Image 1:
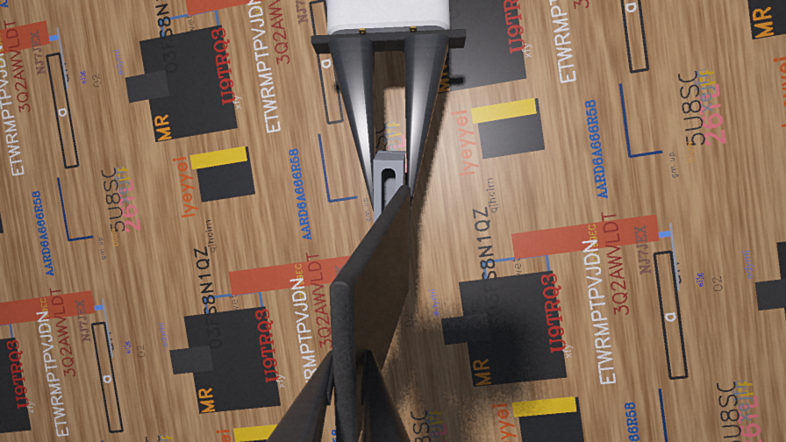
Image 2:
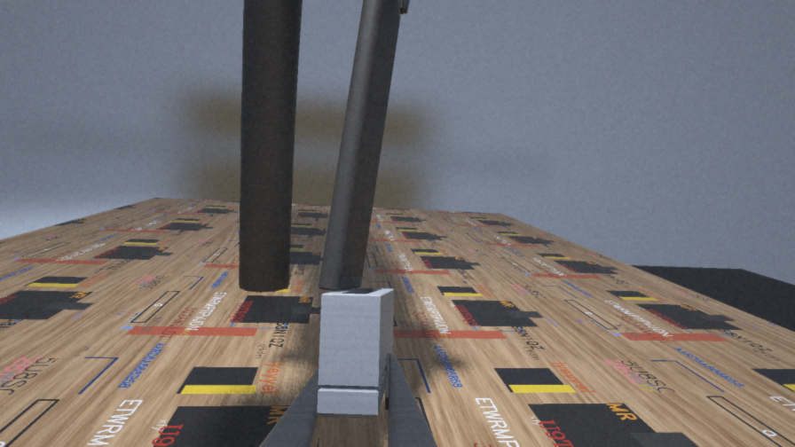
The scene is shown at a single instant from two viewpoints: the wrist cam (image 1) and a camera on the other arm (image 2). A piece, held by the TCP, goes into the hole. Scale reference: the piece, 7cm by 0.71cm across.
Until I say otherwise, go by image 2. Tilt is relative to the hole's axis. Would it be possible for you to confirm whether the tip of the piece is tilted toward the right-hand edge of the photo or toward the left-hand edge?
It is tilted toward the left-hand edge.
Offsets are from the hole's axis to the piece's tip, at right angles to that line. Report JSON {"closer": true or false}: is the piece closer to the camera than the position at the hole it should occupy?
{"closer": false}
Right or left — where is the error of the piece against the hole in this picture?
Left
